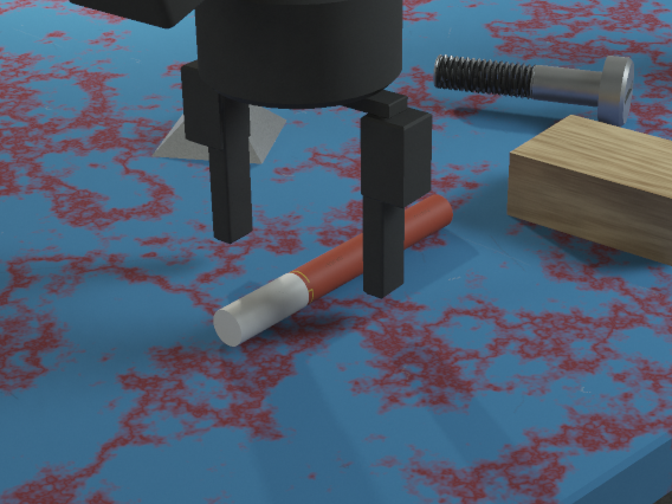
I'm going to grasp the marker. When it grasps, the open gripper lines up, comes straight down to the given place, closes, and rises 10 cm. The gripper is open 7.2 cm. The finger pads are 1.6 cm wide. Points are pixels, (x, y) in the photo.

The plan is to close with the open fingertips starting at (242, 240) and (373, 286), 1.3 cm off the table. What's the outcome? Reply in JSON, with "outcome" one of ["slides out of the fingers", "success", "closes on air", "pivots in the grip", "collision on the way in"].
{"outcome": "slides out of the fingers"}
